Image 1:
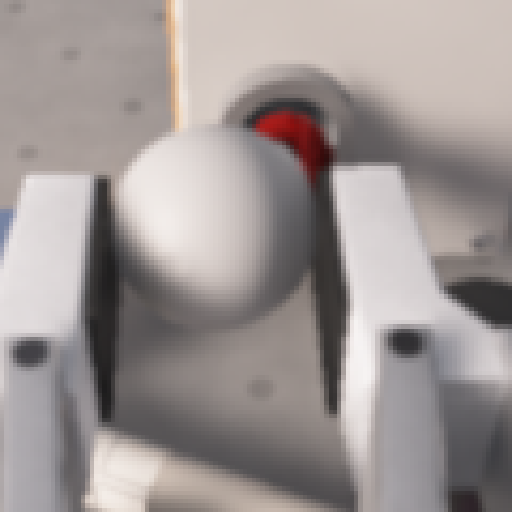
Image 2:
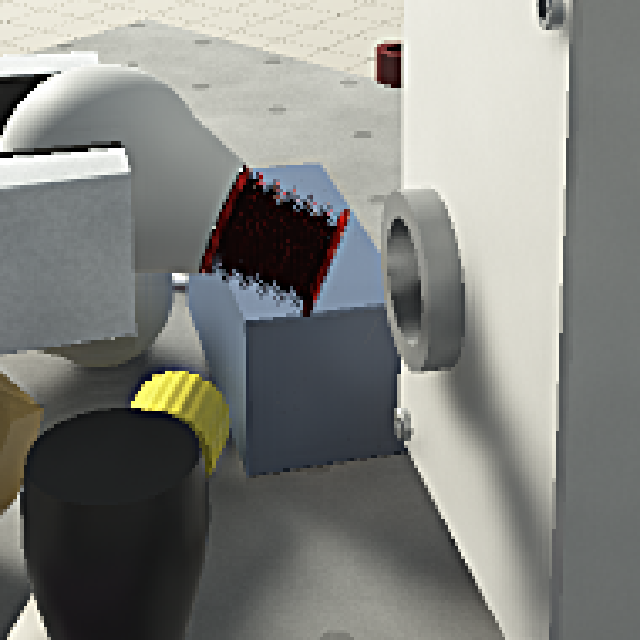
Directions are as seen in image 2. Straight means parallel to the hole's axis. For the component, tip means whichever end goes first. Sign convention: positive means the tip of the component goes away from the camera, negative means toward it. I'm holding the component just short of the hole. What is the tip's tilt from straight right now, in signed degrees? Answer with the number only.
-13

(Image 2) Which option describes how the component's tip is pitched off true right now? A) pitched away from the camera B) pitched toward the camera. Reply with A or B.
B

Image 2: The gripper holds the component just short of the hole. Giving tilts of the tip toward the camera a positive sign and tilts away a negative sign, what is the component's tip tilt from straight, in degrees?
+13°

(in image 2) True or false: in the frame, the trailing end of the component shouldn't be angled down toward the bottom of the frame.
False

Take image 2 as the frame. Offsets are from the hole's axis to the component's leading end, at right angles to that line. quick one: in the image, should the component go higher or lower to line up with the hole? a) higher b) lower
b

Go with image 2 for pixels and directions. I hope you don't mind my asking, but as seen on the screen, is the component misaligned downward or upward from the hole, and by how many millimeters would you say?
Upward, 3 mm

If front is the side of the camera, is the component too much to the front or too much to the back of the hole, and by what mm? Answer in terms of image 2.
Too much to the front, 2 mm.

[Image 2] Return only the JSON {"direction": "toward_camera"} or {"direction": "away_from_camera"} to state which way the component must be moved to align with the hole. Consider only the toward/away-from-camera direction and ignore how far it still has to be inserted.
{"direction": "away_from_camera"}
